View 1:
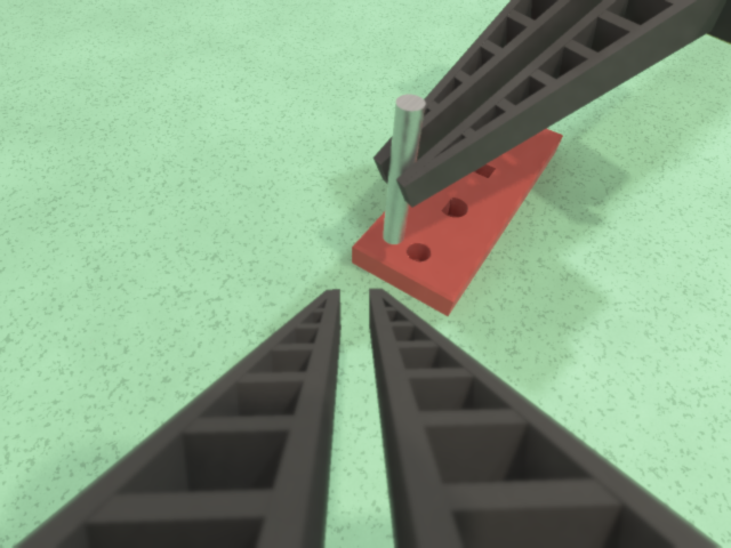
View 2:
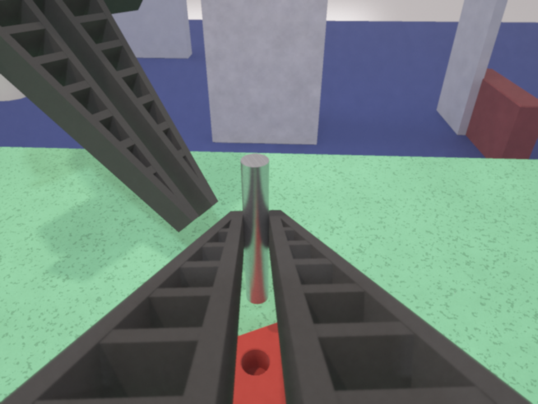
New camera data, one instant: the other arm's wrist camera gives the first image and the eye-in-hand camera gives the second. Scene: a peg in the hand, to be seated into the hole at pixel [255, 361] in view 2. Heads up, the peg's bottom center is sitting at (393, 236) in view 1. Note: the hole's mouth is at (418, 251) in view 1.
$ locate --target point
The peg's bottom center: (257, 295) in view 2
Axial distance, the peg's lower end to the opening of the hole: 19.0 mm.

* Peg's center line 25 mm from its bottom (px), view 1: (399, 189)
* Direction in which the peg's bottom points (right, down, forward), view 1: [-0.03, 0.59, 0.81]
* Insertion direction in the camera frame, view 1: [-0.03, 0.59, 0.81]
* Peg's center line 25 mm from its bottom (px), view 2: (256, 245)
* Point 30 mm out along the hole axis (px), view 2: (254, 307)
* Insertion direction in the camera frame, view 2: [0.00, 0.83, 0.55]
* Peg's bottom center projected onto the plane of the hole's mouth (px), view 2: (258, 327)
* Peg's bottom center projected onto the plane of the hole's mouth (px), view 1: (390, 264)
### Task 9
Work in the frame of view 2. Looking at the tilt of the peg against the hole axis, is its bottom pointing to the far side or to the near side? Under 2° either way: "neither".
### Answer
neither
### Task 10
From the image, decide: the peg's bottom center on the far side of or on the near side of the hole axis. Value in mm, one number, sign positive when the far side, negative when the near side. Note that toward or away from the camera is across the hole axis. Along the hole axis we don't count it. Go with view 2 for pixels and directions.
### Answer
15
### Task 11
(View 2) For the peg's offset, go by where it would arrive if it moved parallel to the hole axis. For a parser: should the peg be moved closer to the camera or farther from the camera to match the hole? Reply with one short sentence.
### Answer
It should be moved closer to the camera.
